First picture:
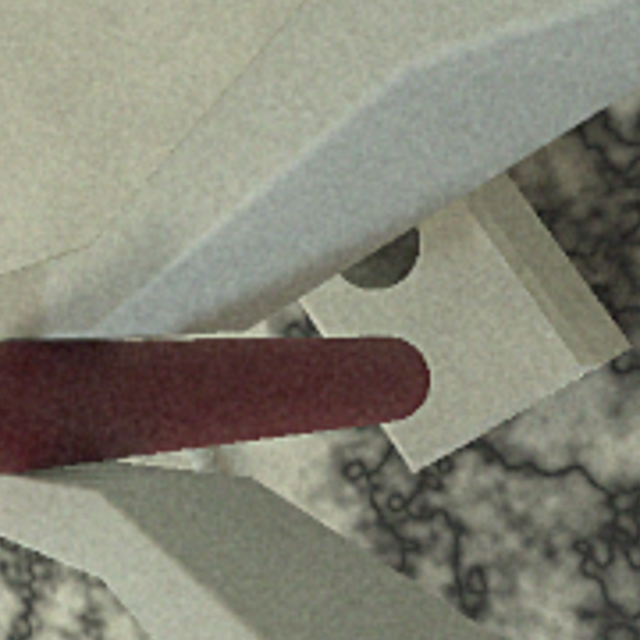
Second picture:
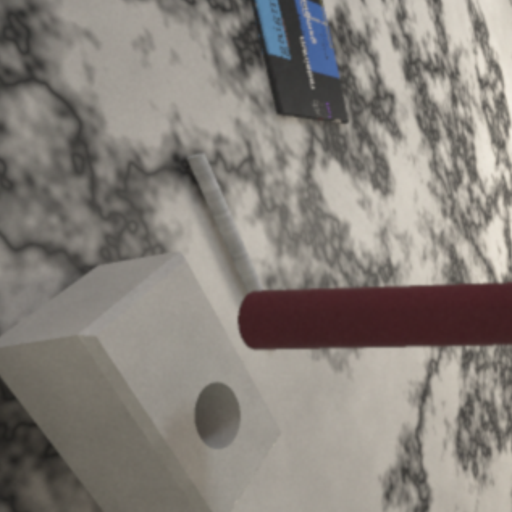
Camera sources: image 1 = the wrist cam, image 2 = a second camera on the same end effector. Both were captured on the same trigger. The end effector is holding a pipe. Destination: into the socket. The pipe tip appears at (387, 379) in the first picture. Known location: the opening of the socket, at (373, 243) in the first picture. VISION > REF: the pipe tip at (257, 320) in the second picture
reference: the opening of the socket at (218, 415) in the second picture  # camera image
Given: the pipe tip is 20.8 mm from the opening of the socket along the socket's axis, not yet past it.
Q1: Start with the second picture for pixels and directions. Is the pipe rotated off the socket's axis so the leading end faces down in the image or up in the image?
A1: up

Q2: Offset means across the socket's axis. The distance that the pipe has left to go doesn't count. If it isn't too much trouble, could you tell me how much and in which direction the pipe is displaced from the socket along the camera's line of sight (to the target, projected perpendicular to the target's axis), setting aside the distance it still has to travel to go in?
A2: 9.4 mm toward the camera

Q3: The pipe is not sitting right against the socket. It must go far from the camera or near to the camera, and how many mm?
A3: Far from the camera, by 9.4 mm.
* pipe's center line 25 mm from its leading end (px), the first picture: (327, 383)
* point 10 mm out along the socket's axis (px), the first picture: (351, 247)
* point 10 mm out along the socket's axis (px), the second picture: (253, 410)
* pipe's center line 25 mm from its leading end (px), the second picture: (352, 317)
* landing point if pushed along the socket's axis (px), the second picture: (181, 332)
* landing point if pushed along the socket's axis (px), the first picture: (430, 362)
